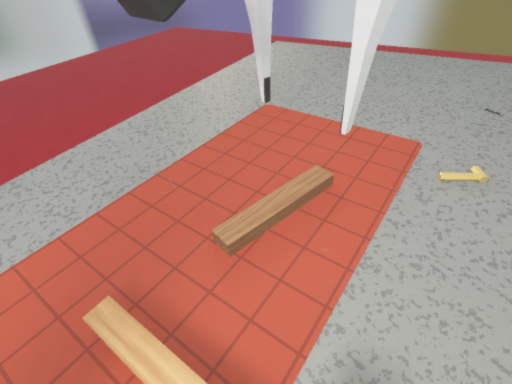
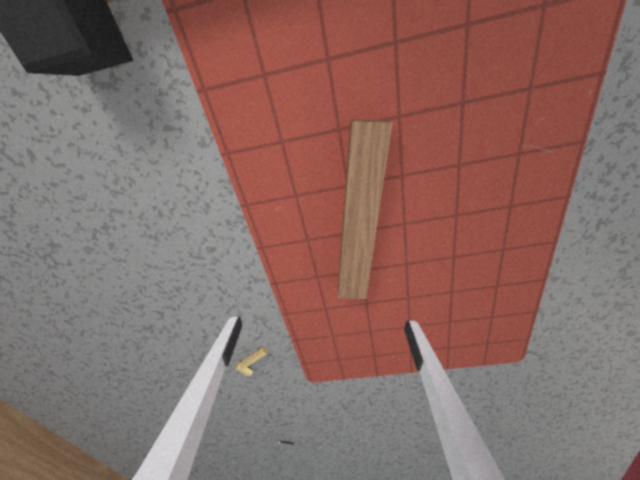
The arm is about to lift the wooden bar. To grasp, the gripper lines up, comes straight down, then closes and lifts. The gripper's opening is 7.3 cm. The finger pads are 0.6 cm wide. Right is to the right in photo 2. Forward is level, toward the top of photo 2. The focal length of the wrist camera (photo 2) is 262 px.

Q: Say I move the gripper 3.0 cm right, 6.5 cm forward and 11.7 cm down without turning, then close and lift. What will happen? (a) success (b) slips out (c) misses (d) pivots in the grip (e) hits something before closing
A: a

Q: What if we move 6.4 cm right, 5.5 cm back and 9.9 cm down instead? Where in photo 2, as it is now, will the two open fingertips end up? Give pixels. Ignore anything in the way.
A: (355, 280) and (438, 281)

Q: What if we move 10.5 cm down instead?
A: (278, 219) and (370, 221)
